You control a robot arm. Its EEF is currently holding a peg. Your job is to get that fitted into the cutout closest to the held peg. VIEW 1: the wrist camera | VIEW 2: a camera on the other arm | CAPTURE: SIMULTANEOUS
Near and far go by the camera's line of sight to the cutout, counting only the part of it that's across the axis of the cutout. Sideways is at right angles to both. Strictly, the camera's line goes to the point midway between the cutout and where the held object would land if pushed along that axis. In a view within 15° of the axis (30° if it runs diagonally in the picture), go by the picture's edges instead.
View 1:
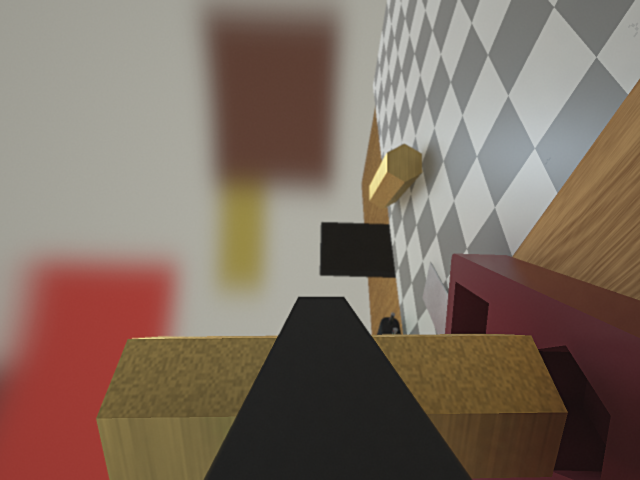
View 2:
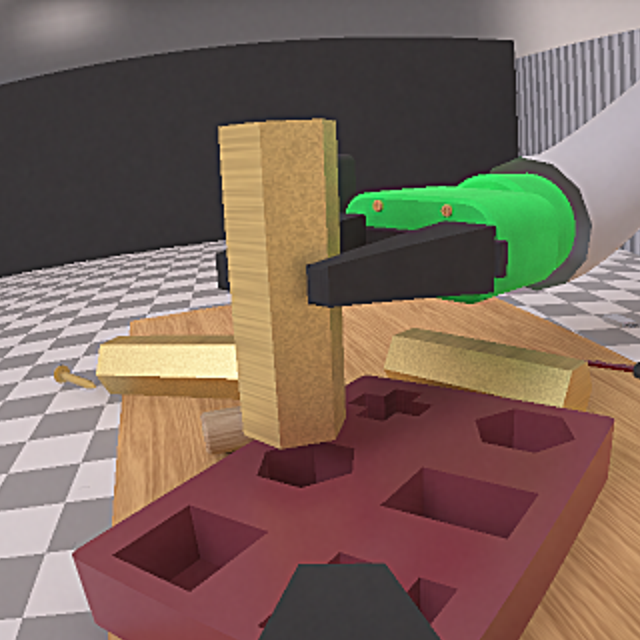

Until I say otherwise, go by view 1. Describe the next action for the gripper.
Turn the peg 8.2 degrees anticlockwise, as seen from its rear end. Shift the peg 3.3 mm toward the bottom of the picture and 4.3 mm further from the camera. Then guide it straight in.
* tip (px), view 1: (519, 395)
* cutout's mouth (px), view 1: (556, 409)
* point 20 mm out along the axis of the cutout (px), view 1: (487, 407)
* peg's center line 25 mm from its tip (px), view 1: (430, 396)
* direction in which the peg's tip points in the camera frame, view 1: [1.00, 0.00, 0.02]
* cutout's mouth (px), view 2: (306, 461)
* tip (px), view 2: (295, 426)
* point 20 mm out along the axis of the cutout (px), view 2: (301, 410)
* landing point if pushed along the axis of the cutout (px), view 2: (298, 457)
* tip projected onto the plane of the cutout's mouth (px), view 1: (563, 396)
